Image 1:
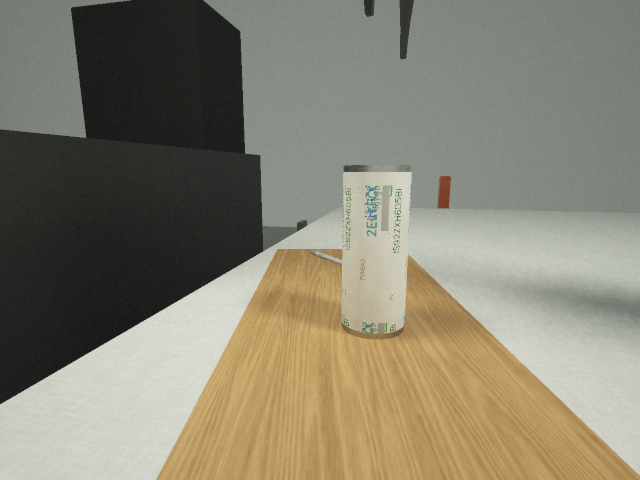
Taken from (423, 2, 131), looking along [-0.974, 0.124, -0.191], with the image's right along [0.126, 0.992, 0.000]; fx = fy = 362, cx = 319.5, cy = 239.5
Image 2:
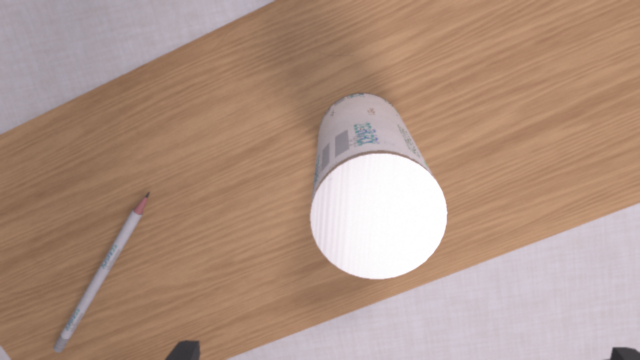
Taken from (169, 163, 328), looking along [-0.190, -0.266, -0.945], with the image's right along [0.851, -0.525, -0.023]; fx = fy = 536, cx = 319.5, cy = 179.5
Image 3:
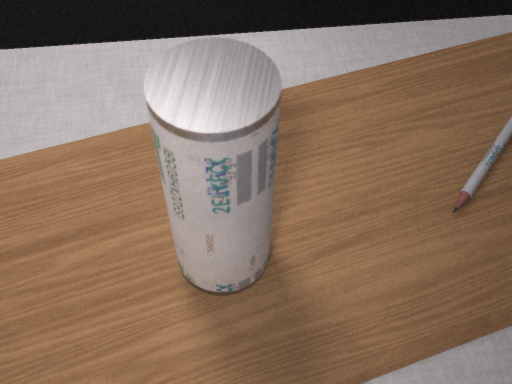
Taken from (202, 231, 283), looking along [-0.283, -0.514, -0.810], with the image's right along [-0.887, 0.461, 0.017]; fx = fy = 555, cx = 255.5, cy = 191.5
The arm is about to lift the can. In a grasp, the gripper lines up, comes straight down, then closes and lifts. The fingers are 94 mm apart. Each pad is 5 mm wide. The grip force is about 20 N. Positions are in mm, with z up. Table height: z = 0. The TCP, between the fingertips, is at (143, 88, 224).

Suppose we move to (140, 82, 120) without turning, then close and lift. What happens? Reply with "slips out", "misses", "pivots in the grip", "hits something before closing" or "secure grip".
secure grip

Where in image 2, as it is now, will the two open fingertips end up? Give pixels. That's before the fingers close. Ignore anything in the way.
(261, 207) and (487, 209)
